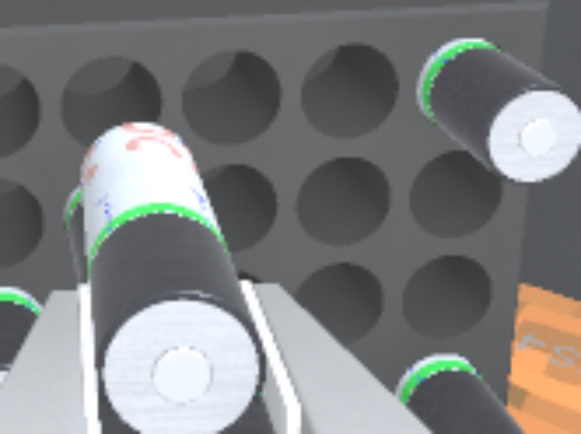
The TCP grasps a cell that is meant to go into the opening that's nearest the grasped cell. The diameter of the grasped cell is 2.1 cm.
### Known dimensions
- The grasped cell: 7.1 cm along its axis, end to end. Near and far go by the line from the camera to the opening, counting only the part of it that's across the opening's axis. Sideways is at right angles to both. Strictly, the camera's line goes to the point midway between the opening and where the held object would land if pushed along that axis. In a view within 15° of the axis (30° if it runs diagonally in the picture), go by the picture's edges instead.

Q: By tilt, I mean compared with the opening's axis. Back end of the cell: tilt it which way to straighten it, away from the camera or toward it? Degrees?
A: Away from the camera, 5°
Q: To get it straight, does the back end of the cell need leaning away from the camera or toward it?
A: Away from the camera
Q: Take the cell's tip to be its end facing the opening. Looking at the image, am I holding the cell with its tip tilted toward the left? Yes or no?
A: No
